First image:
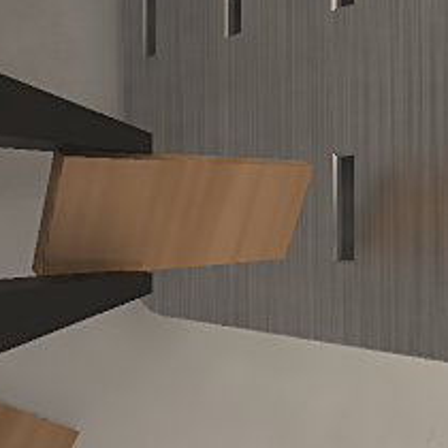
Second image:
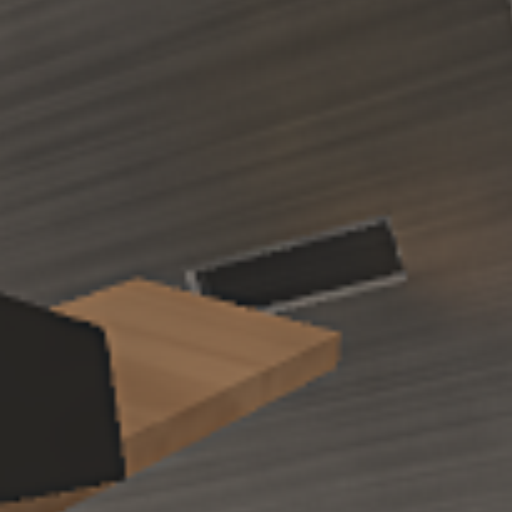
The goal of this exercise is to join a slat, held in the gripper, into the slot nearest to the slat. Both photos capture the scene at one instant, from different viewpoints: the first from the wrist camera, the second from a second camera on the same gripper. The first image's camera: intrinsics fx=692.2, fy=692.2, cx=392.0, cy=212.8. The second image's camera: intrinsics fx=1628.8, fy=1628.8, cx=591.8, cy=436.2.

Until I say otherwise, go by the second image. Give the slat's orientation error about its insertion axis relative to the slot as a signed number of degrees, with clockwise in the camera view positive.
26°

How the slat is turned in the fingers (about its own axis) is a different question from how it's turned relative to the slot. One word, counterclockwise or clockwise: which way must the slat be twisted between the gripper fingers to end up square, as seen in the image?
counterclockwise

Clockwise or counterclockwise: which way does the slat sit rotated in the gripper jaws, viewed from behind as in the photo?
Clockwise

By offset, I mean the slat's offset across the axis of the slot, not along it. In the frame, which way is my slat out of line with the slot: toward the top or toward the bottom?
bottom

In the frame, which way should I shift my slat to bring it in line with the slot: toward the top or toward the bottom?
top

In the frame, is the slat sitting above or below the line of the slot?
Below
